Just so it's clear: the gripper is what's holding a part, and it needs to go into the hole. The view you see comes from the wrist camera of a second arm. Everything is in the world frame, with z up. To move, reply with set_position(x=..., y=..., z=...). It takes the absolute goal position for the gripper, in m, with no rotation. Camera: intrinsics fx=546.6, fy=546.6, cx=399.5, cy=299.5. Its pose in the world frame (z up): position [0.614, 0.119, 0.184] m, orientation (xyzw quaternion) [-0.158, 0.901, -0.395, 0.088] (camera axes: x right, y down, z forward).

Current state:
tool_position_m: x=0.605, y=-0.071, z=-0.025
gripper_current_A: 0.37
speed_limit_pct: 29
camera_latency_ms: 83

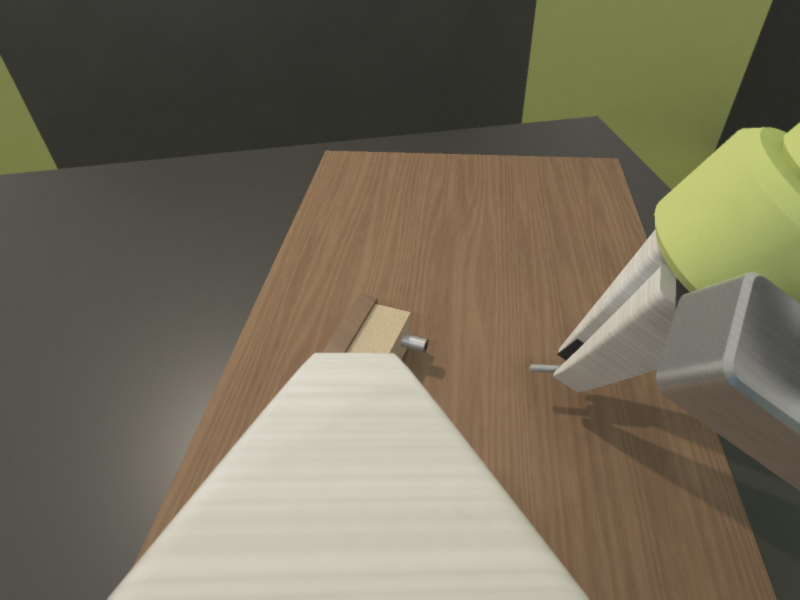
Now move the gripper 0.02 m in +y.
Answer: set_position(x=0.605, y=-0.051, z=-0.025)
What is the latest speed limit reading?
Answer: 29%
